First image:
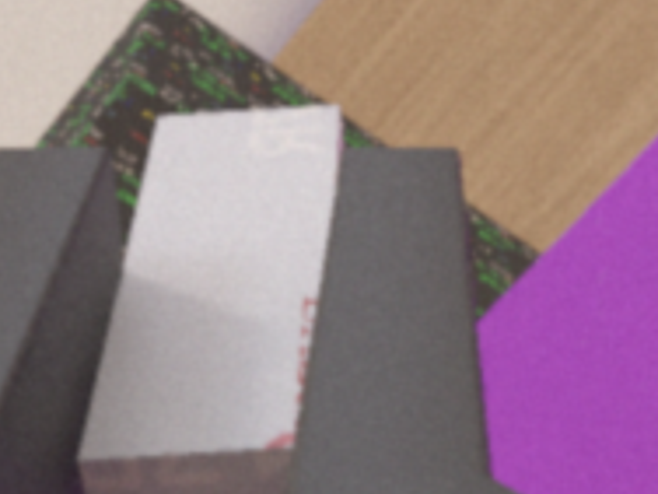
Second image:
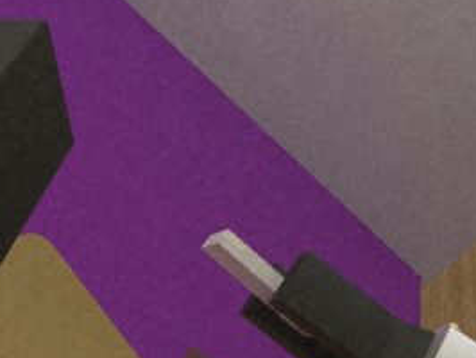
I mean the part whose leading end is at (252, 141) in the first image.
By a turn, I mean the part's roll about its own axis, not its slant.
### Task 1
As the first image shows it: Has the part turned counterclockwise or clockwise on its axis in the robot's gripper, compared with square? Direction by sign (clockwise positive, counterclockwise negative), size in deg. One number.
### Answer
-3
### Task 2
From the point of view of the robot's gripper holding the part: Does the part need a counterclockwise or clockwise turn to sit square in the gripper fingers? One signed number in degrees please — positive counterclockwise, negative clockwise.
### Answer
-3
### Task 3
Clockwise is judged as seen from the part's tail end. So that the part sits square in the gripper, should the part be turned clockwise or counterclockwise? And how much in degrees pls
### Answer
Clockwise, 3°
